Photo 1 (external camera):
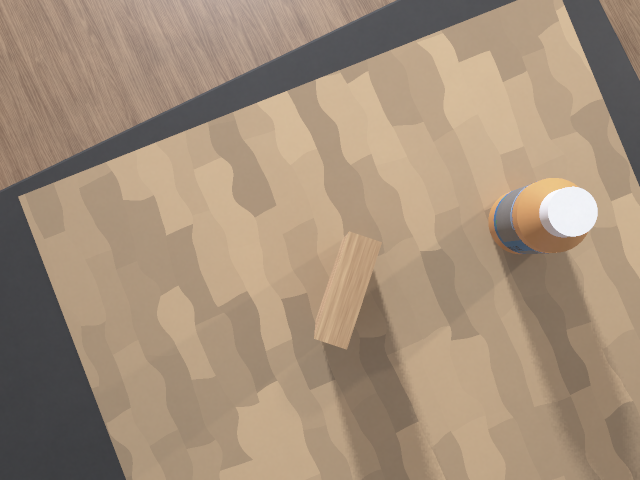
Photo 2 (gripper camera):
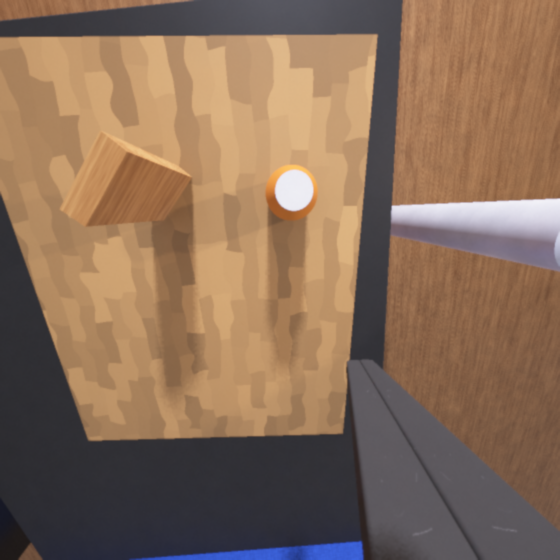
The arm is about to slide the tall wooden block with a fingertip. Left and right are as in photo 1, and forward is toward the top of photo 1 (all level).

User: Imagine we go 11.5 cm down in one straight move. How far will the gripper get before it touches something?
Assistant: All the way
